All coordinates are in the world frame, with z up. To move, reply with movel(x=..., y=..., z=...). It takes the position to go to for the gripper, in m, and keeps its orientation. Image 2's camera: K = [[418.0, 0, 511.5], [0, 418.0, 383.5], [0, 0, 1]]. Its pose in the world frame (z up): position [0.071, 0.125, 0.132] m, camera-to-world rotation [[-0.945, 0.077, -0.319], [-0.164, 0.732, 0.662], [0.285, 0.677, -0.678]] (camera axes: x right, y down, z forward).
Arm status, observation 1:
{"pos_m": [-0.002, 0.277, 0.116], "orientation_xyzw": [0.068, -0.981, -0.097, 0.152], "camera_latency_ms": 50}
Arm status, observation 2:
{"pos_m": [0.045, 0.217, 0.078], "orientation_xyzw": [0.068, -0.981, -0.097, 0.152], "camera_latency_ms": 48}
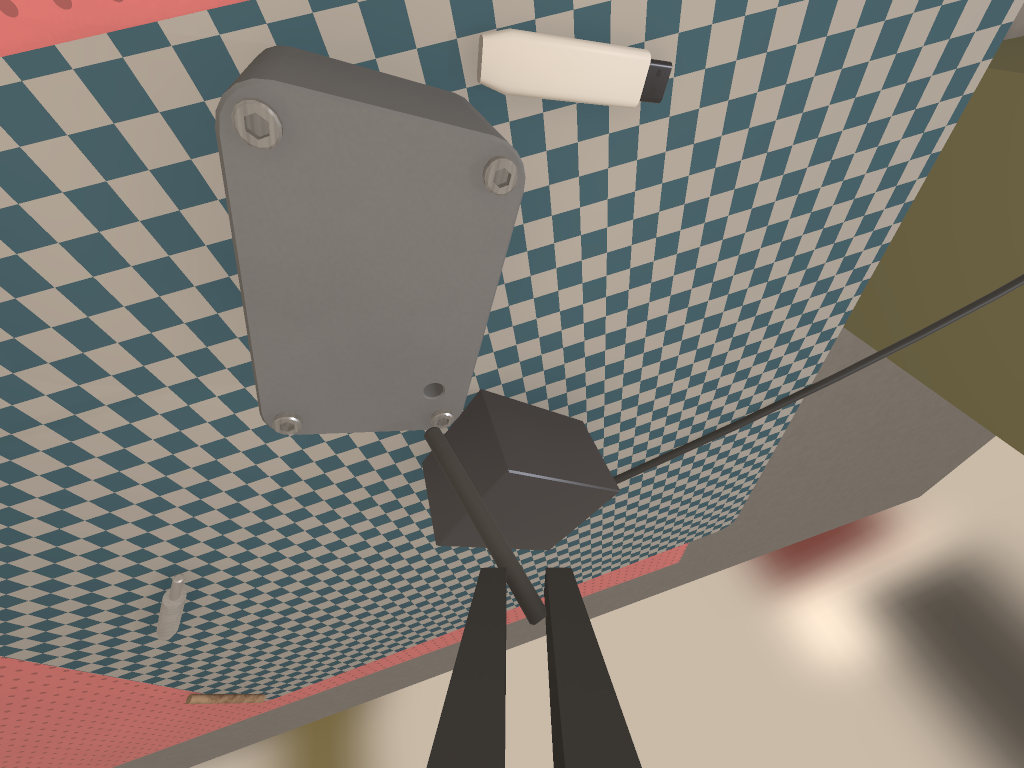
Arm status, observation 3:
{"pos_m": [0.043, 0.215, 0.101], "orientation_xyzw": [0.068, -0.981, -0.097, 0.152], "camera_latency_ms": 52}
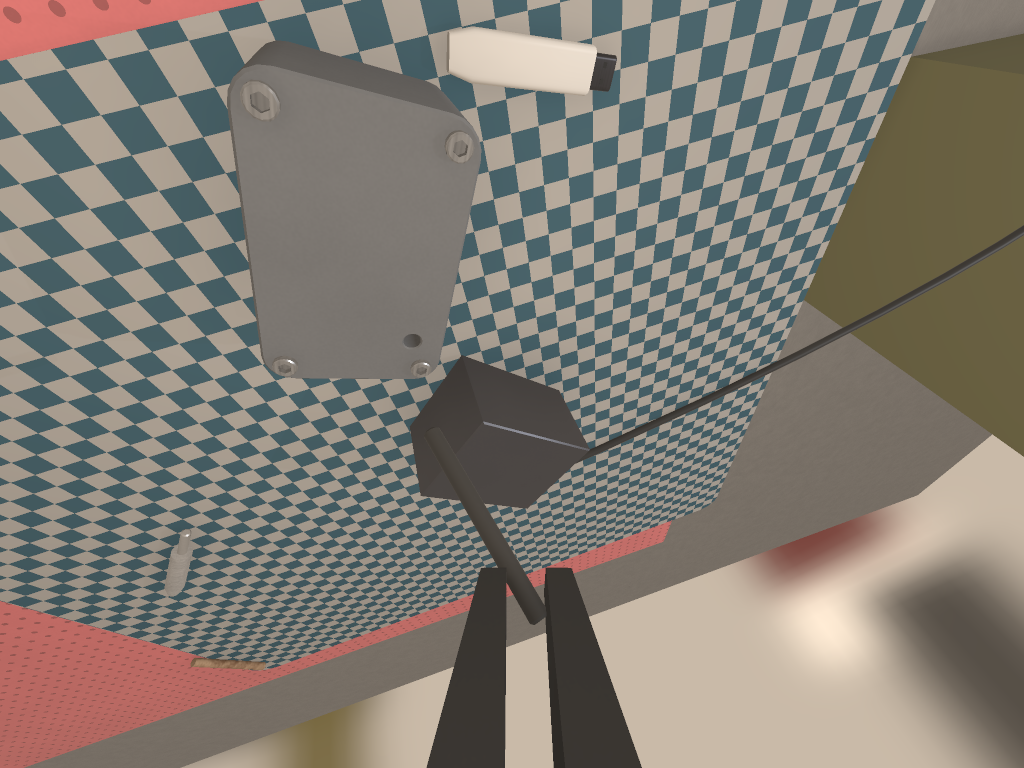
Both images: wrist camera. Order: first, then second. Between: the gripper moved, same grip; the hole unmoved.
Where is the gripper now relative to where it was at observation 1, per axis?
[0.045, -0.062, -0.015]
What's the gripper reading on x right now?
0.043
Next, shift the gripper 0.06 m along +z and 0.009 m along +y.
movel(x=0.043, y=0.224, z=0.161)
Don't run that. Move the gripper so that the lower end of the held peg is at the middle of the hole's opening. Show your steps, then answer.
Now at [0.043, 0.215, 0.101]
Move by [0.002, -0.009, -0.026]
x: 0.043 + 0.002 = 0.045
y: 0.215 - 0.009 = 0.206
z: 0.101 - 0.026 = 0.075
Answer: movel(x=0.045, y=0.206, z=0.075)
